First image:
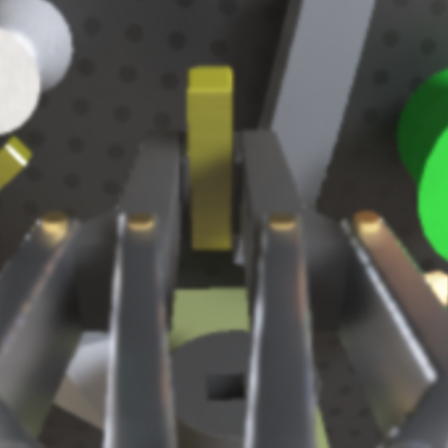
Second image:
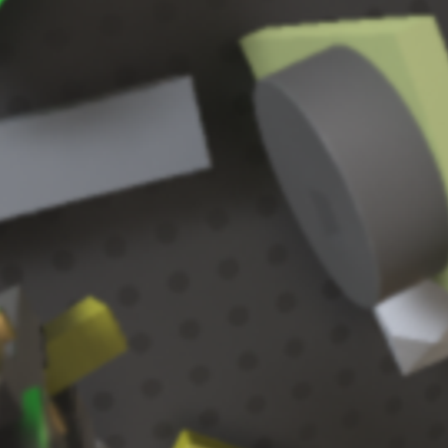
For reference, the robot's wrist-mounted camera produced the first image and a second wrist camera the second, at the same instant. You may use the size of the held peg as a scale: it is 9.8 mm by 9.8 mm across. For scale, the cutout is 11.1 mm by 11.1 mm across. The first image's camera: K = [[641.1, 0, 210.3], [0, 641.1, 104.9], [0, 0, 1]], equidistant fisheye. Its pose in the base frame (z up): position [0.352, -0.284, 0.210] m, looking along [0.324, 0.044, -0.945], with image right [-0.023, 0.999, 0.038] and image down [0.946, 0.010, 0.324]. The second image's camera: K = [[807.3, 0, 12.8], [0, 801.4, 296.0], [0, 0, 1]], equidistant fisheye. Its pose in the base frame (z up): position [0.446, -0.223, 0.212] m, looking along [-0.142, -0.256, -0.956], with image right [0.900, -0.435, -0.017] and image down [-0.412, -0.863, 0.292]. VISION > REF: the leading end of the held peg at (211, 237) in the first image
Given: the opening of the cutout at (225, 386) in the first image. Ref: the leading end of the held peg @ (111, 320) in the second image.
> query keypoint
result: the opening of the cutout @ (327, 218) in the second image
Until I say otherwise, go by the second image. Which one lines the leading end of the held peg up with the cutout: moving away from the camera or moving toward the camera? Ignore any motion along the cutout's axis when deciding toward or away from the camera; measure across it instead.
Toward
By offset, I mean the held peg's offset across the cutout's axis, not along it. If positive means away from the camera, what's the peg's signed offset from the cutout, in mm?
+11.4 mm
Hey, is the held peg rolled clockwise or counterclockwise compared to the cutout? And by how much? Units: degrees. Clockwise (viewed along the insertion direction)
Clockwise, 2°
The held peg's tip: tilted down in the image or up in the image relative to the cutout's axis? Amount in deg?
Up, 6°
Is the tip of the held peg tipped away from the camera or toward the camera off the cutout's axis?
Away
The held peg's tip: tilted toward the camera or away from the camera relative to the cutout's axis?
Away
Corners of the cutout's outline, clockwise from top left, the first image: (205, 374), (243, 373), (246, 399), (206, 400)
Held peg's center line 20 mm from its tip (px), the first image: (210, 180)
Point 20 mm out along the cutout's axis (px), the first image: (226, 335)
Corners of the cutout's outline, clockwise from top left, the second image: (306, 186), (327, 196), (348, 251), (326, 237)
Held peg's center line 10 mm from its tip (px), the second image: (68, 347)
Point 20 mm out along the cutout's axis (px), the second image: (232, 264)
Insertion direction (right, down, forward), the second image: [0.89, -0.43, -0.15]
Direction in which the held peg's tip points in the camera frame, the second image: [0.85, -0.51, 0.10]
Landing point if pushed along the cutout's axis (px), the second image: (314, 222)
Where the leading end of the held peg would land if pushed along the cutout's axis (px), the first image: (211, 362)
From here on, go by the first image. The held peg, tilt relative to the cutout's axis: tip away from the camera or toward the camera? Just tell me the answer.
Away
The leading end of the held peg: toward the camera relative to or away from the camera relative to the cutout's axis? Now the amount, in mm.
Away, 10.6 mm
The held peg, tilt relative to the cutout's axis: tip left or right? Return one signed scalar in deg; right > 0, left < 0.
0
